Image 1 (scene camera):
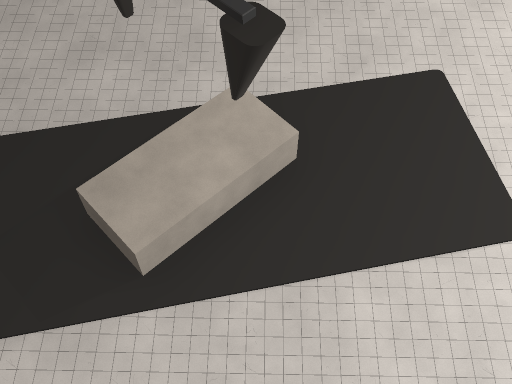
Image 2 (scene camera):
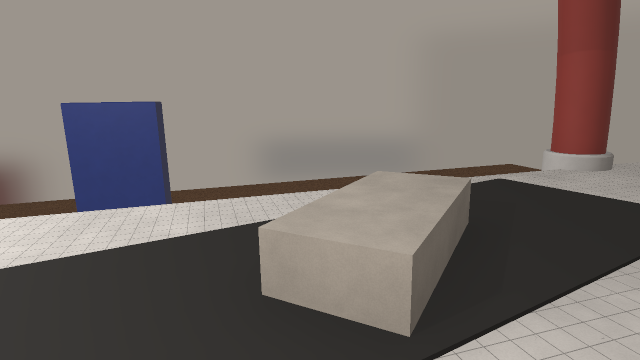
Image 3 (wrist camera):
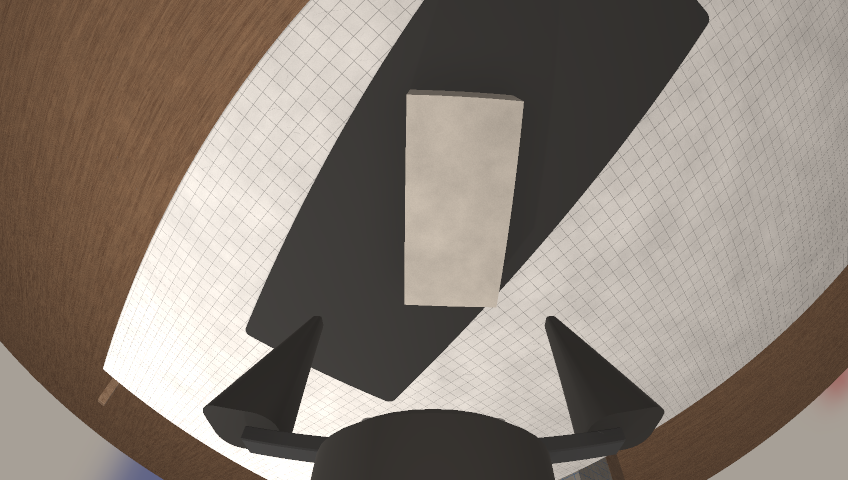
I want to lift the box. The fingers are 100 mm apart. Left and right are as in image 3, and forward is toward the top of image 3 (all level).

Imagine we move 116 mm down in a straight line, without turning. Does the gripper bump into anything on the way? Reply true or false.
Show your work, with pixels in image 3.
Path of the gripper's tip: (434, 323) to (434, 214)
Height above the table: 175 mm to 59 mm
Nothing is in the way.
Answer: false
